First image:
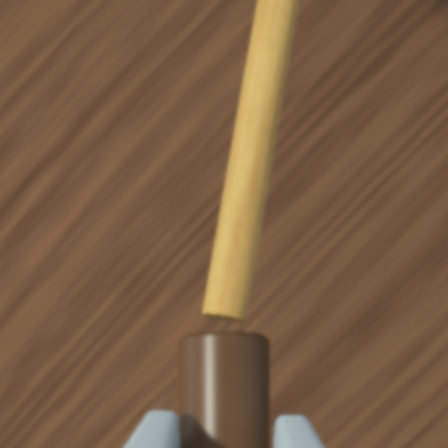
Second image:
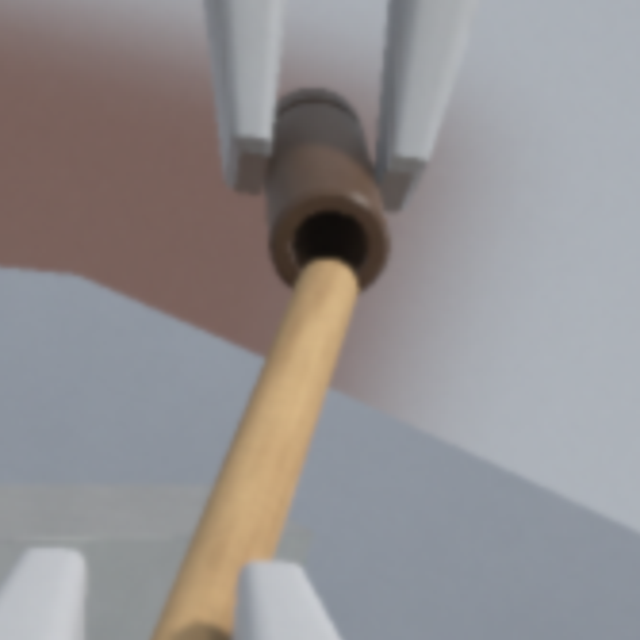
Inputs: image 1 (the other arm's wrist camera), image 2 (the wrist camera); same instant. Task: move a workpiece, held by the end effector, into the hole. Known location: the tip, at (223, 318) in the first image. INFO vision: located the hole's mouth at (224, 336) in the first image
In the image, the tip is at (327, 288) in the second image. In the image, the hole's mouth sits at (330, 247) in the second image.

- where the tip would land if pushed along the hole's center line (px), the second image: (325, 278)
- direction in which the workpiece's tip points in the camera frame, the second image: [0.22, -0.50, 0.84]
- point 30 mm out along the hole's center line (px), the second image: (358, 434)
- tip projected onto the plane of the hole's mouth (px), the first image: (224, 339)
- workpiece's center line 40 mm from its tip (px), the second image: (226, 565)
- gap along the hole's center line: 2 mm
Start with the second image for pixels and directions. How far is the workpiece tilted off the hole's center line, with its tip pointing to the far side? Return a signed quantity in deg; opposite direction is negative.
2
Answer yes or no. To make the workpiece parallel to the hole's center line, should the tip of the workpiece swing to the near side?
yes
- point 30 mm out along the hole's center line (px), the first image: (222, 28)
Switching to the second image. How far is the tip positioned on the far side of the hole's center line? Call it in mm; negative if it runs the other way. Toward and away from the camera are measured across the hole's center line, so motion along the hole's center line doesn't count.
2
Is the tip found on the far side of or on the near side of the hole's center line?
far side
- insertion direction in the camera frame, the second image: [0.05, -0.52, 0.85]
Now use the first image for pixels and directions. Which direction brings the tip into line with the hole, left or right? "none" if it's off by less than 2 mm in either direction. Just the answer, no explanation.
none
